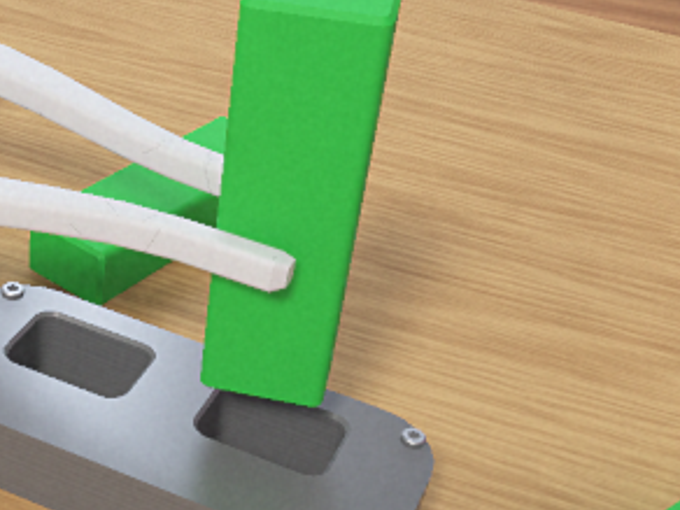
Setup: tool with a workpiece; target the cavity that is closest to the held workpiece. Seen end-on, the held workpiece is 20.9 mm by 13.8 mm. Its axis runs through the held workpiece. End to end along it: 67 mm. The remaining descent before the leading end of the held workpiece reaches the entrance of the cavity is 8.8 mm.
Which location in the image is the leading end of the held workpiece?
(265, 375)
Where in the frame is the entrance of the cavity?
(272, 425)
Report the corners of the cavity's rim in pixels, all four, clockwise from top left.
(228, 376), (351, 422), (319, 477), (191, 428)
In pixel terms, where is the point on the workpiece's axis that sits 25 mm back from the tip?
(284, 252)
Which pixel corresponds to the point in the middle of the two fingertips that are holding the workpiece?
(312, 243)
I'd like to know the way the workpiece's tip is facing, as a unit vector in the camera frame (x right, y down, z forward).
[-0.02, 0.73, 0.68]
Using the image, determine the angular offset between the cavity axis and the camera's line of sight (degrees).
50
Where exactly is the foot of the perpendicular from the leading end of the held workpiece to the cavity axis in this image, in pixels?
(280, 386)
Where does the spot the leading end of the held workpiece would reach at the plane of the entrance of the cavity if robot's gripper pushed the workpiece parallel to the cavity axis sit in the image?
(257, 414)
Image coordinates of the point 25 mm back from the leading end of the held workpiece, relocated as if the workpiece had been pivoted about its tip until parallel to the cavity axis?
(291, 252)
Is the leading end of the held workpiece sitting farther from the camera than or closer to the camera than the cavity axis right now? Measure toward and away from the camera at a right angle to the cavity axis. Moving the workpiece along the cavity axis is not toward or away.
farther
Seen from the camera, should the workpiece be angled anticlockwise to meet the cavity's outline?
No
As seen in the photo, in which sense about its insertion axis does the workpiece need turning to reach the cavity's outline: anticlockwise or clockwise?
clockwise
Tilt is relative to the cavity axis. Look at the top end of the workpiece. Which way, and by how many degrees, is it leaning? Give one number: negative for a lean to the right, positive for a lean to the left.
+3°
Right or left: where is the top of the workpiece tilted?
left
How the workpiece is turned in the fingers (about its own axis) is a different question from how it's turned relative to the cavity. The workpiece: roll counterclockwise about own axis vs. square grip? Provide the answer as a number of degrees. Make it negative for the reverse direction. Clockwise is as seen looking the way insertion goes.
11
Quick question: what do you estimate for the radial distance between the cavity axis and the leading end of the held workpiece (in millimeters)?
3.5
